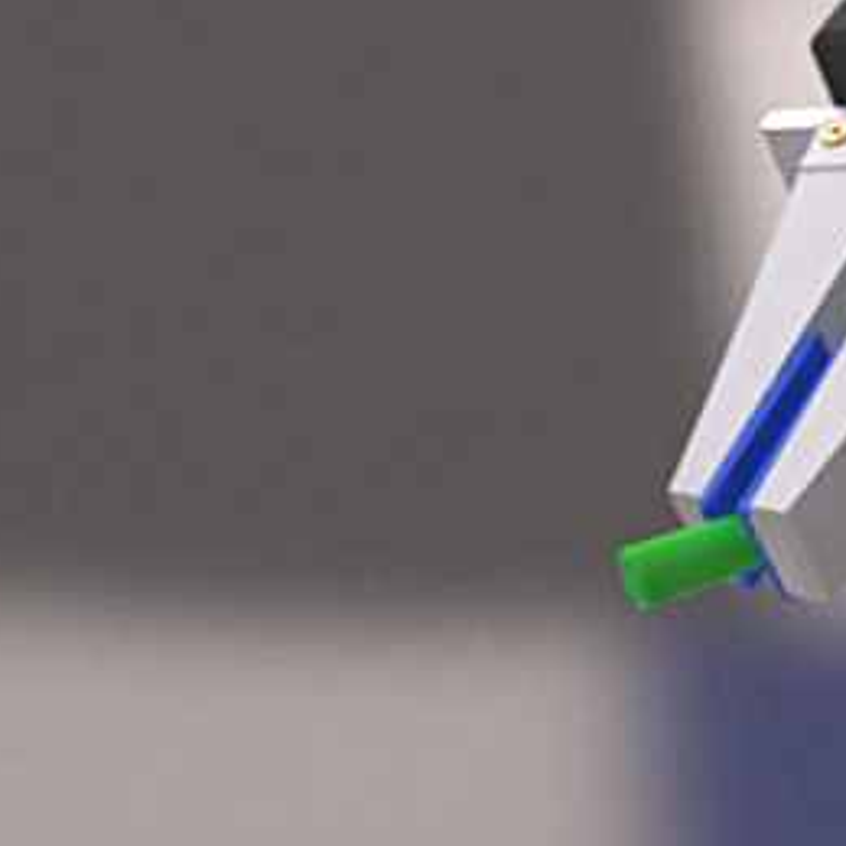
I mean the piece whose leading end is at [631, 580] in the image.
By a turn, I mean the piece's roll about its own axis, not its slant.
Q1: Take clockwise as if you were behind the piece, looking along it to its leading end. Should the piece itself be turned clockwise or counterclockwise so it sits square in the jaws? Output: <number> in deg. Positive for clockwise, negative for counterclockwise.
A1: -29
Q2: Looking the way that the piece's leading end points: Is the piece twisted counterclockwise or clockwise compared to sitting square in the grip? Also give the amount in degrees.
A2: 29° clockwise
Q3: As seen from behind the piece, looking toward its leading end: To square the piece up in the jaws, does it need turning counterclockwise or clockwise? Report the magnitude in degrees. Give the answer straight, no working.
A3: 29° counterclockwise
